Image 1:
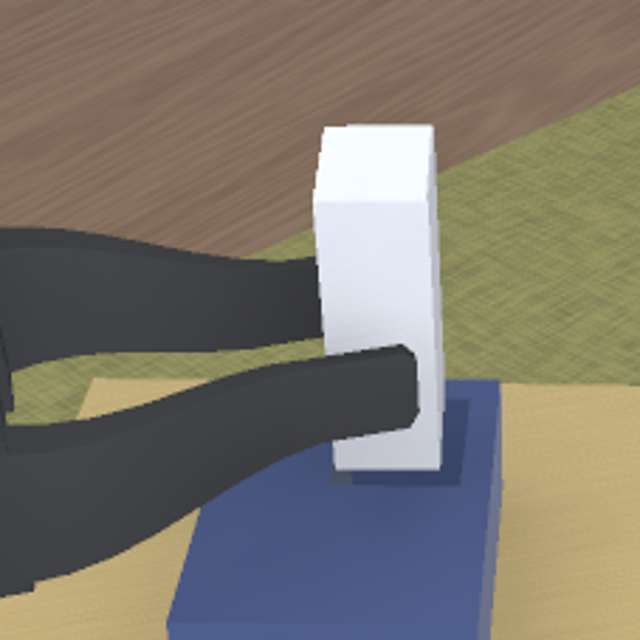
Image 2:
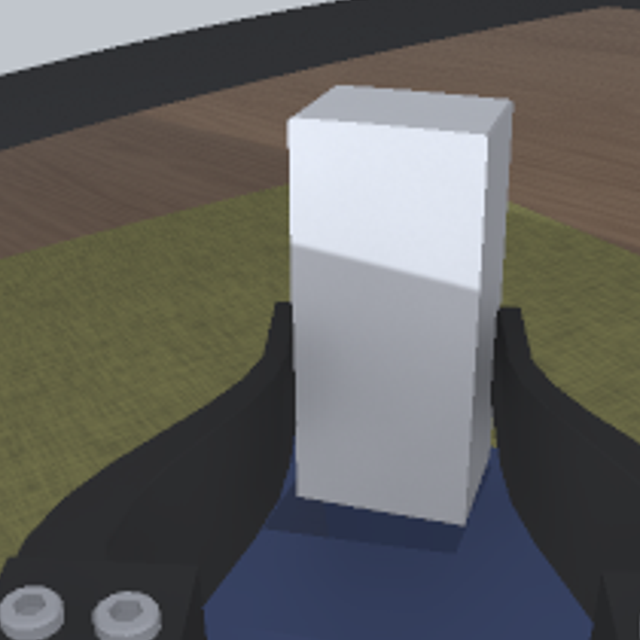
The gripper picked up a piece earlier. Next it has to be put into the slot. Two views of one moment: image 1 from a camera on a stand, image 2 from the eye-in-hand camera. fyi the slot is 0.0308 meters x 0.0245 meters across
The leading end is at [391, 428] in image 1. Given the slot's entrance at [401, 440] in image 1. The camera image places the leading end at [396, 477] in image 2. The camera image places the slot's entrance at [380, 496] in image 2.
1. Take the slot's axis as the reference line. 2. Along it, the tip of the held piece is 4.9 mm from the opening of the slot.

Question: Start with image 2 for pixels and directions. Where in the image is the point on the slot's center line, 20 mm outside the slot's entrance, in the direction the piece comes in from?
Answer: [370, 385]
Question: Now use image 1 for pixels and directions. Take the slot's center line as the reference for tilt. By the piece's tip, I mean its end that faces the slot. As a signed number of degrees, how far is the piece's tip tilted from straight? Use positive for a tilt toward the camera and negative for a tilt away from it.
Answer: -5°
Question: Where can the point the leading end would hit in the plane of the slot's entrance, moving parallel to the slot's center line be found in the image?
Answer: [392, 449]
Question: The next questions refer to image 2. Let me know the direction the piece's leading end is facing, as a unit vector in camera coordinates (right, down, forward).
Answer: [-0.02, 0.88, 0.47]
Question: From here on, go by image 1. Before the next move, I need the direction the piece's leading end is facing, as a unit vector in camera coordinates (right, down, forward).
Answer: [-0.01, 0.80, 0.60]
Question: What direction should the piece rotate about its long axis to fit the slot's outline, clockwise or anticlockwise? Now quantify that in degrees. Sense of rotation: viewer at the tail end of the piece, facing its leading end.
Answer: Clockwise, 2°
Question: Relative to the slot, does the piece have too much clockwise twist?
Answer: No.
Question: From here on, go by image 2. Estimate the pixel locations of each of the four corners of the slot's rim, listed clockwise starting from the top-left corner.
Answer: [317, 447], [492, 465], [455, 554], [261, 528]
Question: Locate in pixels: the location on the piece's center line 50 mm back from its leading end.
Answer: [404, 165]
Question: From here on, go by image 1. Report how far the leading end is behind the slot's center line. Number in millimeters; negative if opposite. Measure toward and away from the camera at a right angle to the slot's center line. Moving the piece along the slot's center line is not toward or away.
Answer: -3.2
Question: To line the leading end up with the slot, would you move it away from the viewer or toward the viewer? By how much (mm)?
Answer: Away, 3.2 mm
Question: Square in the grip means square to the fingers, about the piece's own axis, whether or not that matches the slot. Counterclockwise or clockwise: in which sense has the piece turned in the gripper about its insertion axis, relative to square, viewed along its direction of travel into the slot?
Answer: Clockwise
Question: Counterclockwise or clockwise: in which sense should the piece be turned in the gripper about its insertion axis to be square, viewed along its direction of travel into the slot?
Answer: Counterclockwise
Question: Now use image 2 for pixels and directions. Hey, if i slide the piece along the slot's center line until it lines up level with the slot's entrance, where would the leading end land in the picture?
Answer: [398, 503]
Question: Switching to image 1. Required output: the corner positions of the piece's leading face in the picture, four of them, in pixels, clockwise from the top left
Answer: [345, 387], [444, 387], [440, 470], [335, 471]
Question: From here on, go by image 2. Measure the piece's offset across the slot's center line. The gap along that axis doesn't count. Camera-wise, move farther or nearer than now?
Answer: Farther
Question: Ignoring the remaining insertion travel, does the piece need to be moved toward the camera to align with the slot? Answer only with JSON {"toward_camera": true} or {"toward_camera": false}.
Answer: {"toward_camera": false}
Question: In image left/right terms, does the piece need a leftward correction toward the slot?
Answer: Yes
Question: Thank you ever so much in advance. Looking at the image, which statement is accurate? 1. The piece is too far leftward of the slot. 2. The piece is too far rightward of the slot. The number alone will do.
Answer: 2
